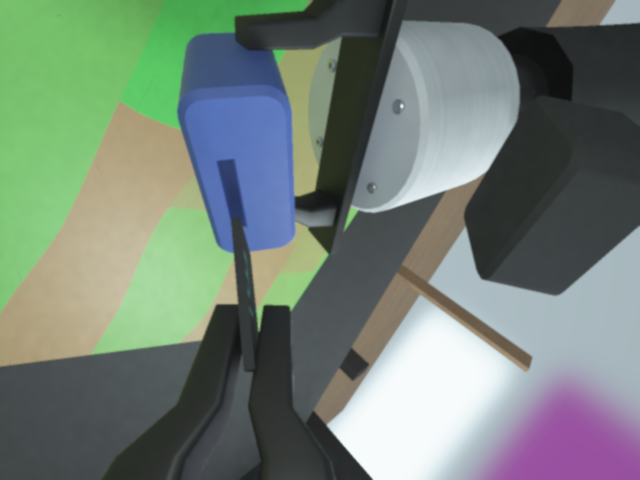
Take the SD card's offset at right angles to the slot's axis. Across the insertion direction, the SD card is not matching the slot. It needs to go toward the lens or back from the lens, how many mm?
Back from the lens, 4.0 mm.
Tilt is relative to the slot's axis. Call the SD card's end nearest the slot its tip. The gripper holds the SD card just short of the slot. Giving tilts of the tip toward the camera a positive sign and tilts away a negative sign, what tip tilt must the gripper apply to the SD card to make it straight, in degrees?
-19°
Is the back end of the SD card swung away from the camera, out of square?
Yes
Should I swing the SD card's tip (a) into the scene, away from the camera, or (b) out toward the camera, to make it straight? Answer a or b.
a
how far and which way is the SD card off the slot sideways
1.7 mm right
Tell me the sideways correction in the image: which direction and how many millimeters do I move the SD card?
Left, 1.7 mm
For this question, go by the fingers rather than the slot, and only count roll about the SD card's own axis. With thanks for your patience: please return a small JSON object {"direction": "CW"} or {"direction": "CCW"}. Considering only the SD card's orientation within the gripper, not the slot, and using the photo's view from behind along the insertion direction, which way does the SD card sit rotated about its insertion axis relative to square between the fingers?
{"direction": "CW"}
